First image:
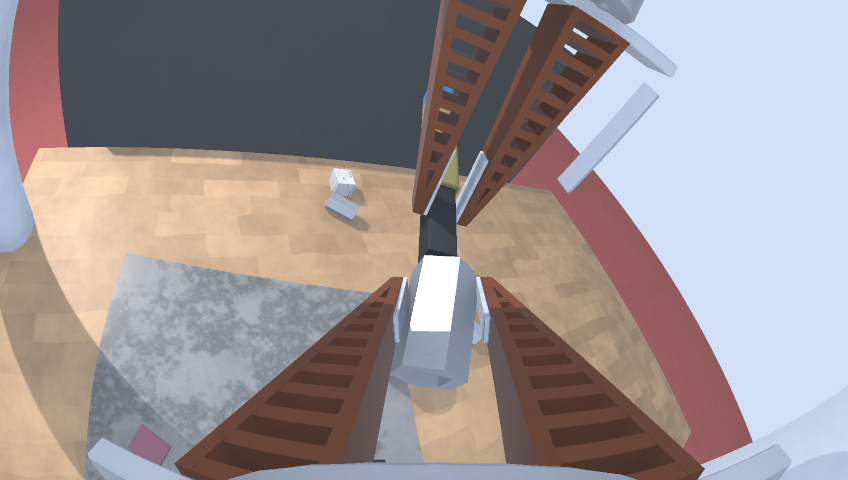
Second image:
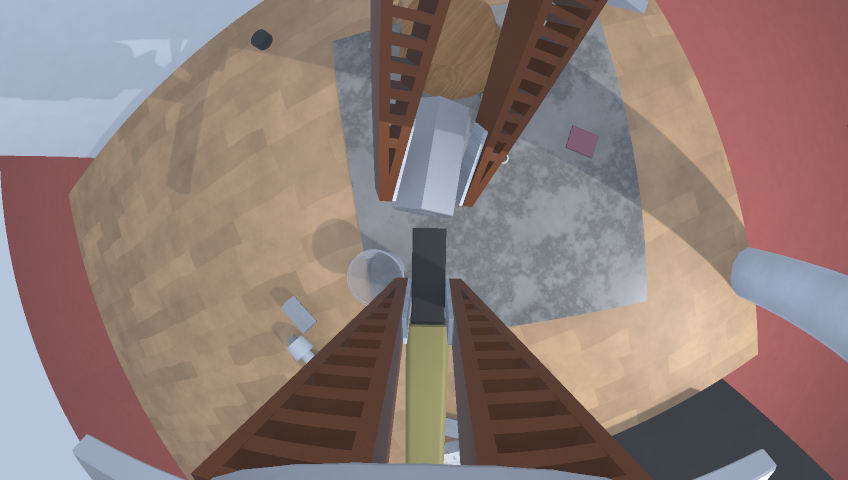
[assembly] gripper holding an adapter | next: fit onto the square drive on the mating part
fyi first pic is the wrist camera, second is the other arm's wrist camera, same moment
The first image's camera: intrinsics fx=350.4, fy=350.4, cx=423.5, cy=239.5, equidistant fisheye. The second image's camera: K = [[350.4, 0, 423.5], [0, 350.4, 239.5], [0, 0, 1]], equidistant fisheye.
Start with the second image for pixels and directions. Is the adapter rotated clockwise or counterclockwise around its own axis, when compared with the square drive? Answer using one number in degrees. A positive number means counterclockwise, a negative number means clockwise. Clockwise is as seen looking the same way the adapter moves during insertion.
-0.7
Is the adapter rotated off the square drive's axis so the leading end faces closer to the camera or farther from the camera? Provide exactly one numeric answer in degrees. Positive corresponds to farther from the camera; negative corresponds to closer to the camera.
+0.7
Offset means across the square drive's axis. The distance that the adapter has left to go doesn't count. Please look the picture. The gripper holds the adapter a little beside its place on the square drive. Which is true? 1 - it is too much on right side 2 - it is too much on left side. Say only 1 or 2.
2
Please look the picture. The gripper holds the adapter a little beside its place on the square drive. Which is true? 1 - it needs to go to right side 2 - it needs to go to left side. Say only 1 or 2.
1
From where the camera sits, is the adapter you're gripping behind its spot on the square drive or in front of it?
In front
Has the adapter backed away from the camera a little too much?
No
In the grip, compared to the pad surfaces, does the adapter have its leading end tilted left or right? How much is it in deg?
7.6 deg left
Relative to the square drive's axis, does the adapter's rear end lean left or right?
Right
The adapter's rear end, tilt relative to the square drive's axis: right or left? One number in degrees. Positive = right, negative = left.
+8.3
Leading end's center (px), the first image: (445, 273)
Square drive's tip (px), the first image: (437, 260)
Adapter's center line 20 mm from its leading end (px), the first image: (437, 318)
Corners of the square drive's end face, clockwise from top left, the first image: (428, 248), (458, 255), (445, 270), (417, 264)
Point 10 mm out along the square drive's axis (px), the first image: (436, 281)
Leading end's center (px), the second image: (422, 212)
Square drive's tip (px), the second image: (429, 228)
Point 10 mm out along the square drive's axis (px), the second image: (429, 203)
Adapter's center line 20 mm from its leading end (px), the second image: (430, 163)
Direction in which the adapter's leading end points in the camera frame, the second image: [-0.16, 0.99, -0.01]
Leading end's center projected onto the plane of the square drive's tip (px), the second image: (422, 228)
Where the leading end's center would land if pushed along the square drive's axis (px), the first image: (445, 260)
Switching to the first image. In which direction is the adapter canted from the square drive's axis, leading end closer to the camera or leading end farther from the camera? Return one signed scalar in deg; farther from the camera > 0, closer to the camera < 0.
+3.8
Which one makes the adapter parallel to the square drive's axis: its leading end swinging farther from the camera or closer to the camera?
Closer
